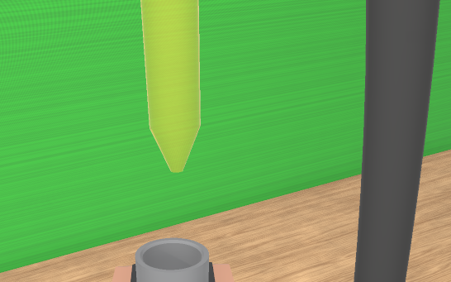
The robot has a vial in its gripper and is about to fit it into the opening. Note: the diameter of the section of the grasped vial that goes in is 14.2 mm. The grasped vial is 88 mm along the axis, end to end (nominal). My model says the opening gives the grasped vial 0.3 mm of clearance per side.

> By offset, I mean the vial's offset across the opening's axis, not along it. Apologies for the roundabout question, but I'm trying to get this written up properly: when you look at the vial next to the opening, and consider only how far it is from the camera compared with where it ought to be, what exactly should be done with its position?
Move it closer to the camera
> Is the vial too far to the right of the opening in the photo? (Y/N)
Y
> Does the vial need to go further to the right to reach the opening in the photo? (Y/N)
N
